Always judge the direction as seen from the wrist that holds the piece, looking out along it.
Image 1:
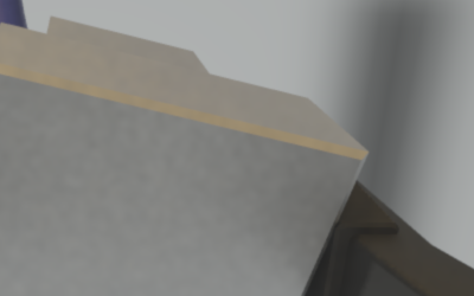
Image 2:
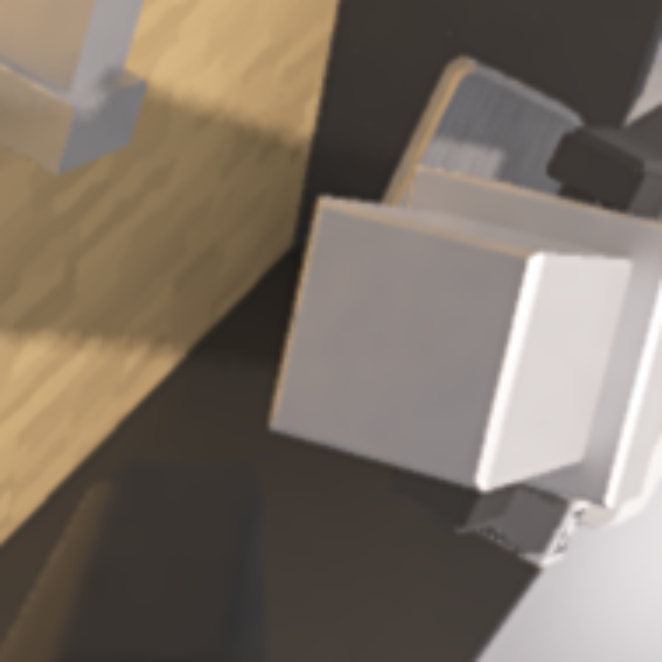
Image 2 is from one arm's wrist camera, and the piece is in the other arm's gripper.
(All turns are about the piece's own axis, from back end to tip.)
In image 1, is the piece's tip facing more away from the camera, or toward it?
away

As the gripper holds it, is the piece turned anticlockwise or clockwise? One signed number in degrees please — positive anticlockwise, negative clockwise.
-14
